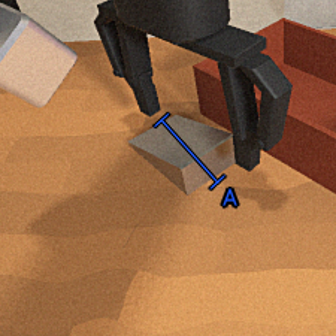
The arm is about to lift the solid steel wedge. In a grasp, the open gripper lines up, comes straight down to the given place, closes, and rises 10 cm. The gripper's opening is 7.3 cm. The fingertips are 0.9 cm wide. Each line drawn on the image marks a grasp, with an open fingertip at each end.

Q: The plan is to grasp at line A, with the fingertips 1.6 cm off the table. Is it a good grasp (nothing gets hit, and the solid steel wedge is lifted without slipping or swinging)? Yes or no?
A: No
